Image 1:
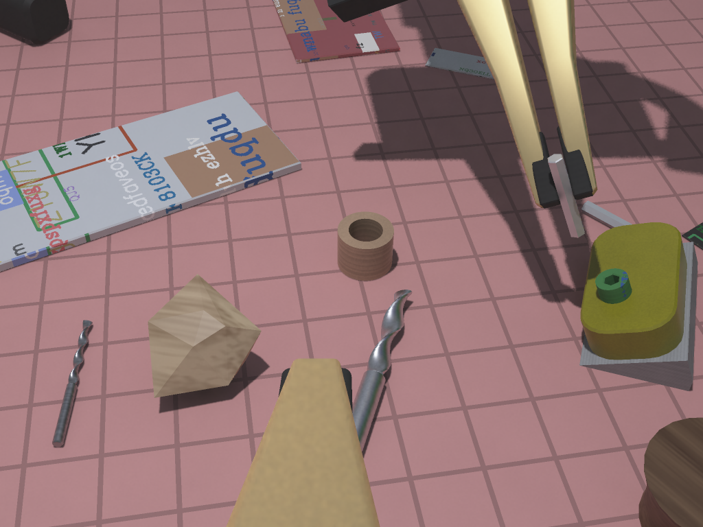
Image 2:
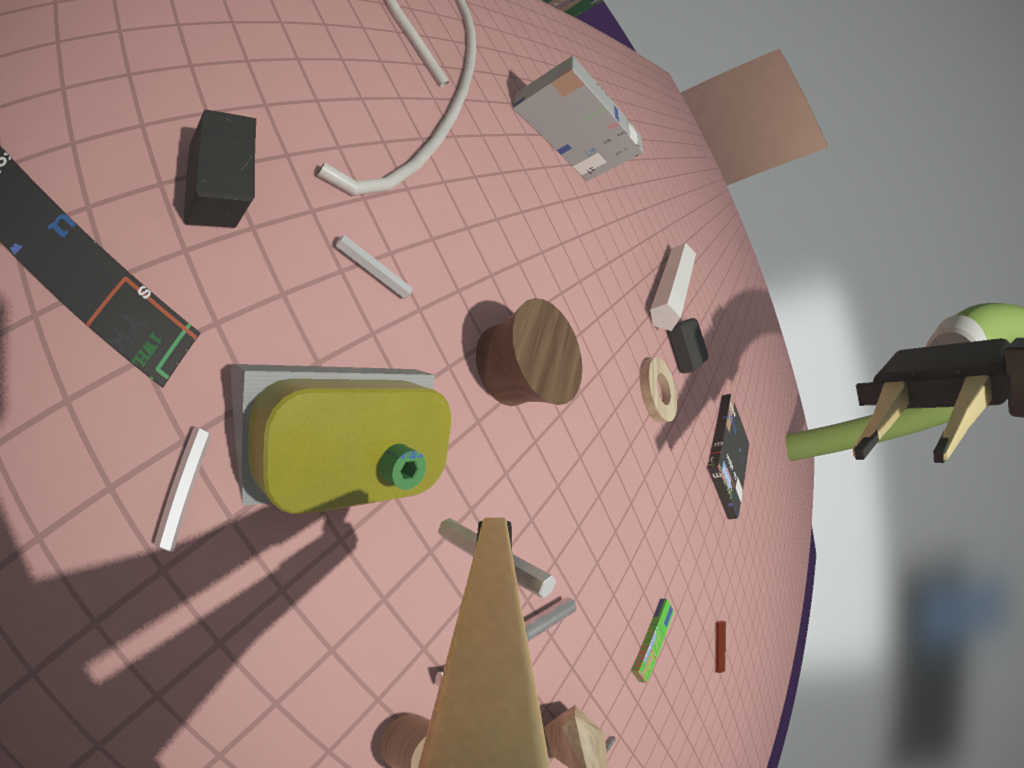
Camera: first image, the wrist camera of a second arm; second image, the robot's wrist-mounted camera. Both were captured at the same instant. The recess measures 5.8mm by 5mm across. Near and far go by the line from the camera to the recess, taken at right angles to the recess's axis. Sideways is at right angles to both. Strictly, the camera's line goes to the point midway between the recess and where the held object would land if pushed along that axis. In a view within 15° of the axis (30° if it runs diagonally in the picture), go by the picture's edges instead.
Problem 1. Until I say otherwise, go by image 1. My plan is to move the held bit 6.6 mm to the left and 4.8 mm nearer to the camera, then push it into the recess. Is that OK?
Not yet. That move goes the wrong way. Turn the held bit 13° clockwise, as seen from its tail end. Shift the held bit 6.6 mm to the right and 4.8 mm nearer to the camera. Then slide it straight in.
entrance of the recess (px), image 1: (611, 279)
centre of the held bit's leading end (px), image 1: (577, 233)
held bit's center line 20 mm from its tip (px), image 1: (563, 188)
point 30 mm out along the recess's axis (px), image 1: (592, 213)
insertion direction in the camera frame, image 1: [0.37, 0.75, 0.55]
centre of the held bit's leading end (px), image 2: (445, 527)
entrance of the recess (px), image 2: (409, 470)
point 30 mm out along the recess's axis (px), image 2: (486, 512)
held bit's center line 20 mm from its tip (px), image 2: (504, 562)
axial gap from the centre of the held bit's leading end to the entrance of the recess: 19.9 mm
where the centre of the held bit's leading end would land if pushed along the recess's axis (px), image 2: (399, 497)
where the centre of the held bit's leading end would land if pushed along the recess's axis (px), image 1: (590, 275)
